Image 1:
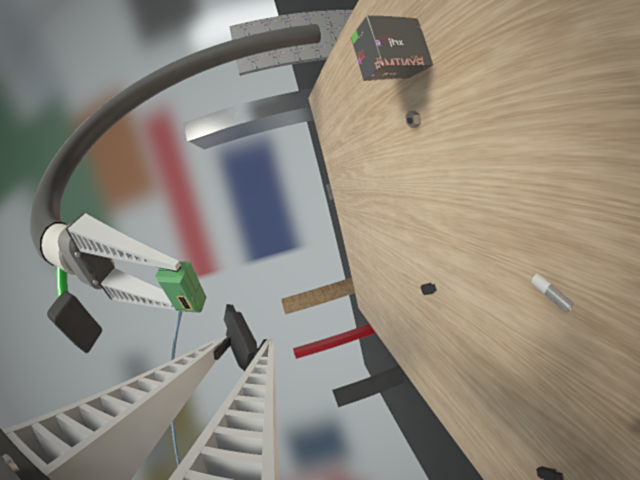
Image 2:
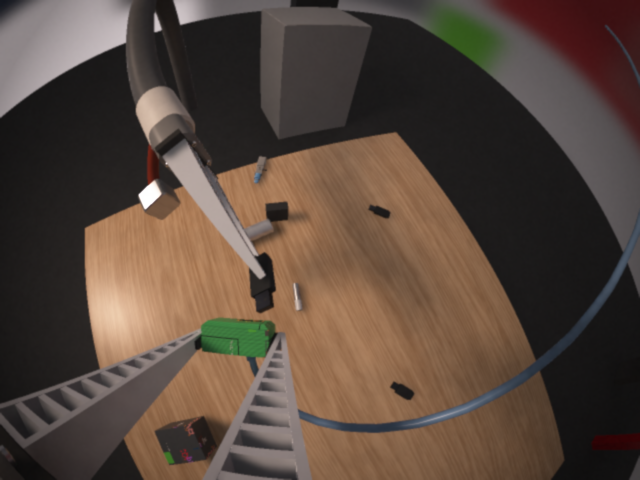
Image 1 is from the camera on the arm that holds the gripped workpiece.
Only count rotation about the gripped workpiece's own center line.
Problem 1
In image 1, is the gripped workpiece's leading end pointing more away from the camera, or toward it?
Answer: Away
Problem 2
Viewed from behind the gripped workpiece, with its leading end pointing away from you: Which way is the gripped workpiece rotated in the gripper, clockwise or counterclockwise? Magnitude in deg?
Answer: 22° clockwise
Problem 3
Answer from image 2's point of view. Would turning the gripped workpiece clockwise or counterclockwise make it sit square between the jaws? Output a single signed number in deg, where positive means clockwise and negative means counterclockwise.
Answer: +22
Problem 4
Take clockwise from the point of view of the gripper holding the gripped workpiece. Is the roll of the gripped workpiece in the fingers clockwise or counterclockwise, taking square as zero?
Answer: Clockwise
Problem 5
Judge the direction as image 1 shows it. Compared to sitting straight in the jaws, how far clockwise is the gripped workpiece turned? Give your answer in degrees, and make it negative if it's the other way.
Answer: +22
